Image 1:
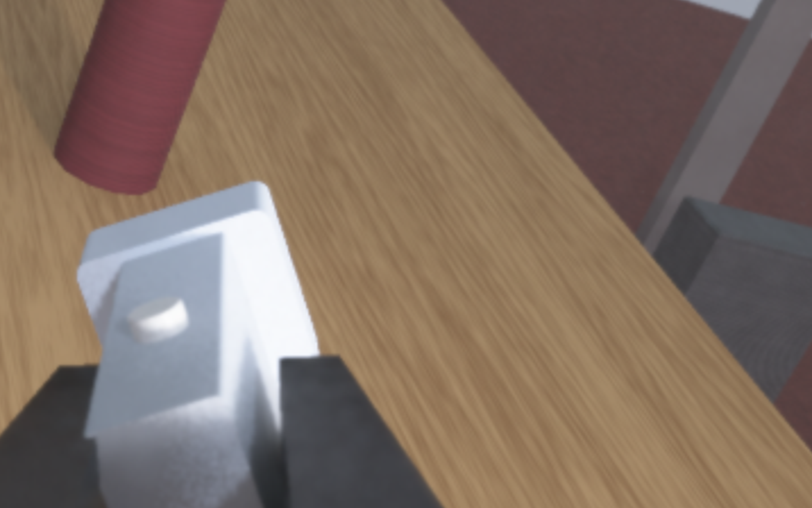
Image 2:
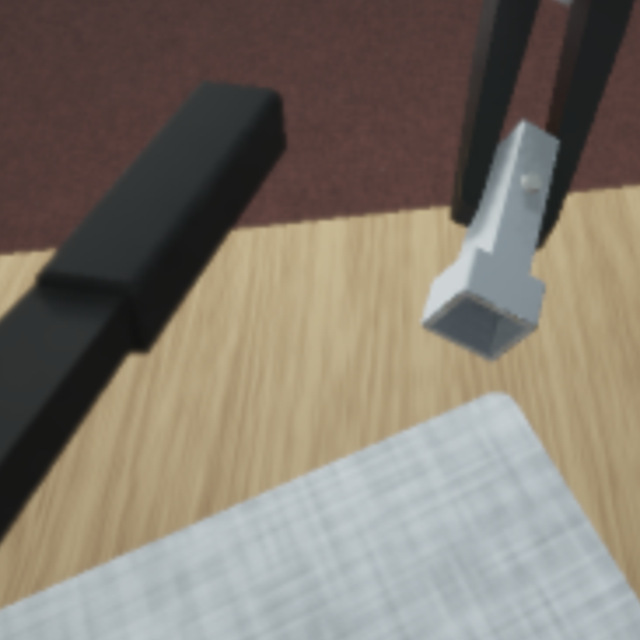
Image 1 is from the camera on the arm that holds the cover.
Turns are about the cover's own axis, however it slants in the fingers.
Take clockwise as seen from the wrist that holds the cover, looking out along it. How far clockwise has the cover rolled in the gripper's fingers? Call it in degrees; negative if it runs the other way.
-15
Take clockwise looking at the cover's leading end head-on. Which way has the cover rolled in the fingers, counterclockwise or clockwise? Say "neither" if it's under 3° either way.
Clockwise
